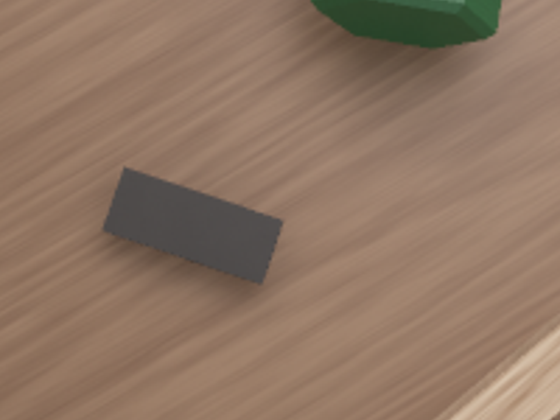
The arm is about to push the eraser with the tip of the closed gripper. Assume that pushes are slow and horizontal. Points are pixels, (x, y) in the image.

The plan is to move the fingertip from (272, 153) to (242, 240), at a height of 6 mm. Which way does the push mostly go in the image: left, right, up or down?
down

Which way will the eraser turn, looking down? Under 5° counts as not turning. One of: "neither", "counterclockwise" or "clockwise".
clockwise
